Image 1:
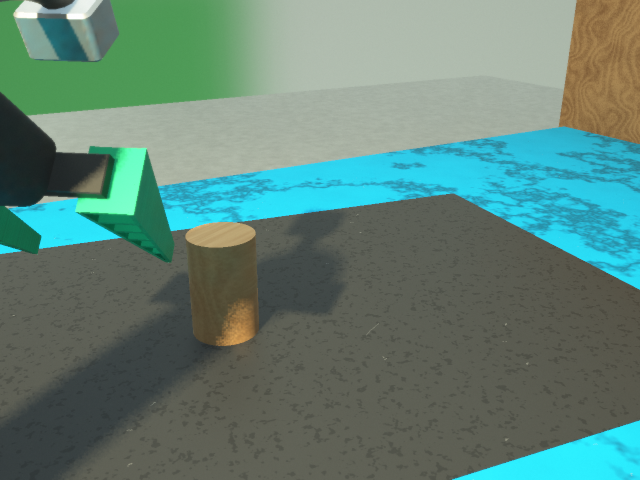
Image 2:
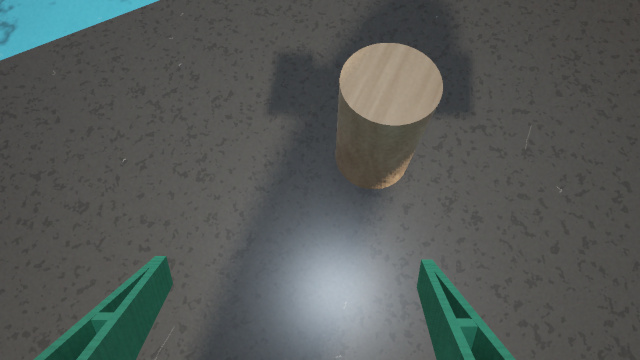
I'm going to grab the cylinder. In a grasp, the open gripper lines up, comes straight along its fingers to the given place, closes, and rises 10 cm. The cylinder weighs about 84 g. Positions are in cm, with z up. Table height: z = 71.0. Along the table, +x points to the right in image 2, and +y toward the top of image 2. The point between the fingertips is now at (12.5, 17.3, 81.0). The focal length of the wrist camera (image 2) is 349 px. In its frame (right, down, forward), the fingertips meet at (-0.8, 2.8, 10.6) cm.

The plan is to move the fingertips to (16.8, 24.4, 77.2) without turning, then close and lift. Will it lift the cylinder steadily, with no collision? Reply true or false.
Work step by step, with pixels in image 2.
Open fingertips: (314, 135) and (471, 136)
Their height above the table: 6.2 cm
Way in: clear.
The fingers overlap it by 0.8 cm from their tips.
They meet a corner or a slope.
That's too steep for friction to hold.
Answer: false
